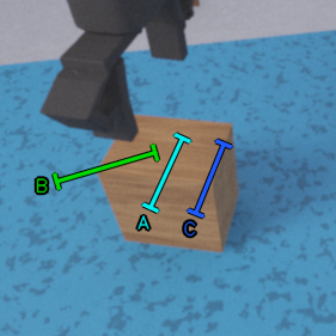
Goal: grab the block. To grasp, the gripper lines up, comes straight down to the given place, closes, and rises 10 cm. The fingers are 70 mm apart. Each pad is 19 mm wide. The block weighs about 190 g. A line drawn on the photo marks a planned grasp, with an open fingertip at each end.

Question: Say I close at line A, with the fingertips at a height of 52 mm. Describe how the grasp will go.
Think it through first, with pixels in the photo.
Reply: Open fingertips: [150, 207] and [182, 138]
Way in: clear.
The fingers overlap it by 21 mm from their tips.
Width at the pads: 59 mm
Once gripped, the pads press on it head-on.
Weight: about 190 g
Center of mass: [176, 184], 3 mm horizontally from the middle of where it's gripped
The pads can hold that.
Answer: It's held firmly, and lifts cleanly.
